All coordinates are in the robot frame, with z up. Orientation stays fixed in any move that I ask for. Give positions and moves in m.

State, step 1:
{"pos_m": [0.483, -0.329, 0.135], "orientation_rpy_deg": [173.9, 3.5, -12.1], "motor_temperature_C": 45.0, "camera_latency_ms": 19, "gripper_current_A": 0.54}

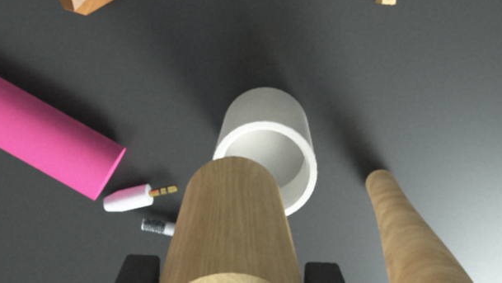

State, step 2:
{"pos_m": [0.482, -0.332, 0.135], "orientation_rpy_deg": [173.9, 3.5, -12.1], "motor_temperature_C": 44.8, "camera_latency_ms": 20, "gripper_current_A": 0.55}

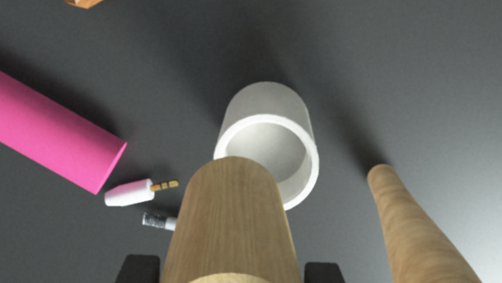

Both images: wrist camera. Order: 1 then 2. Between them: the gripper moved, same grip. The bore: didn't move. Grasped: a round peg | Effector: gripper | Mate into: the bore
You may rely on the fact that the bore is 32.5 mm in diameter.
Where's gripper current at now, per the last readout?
0.55 A

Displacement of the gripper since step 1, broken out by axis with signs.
[-0.001, -0.003, 0.000]
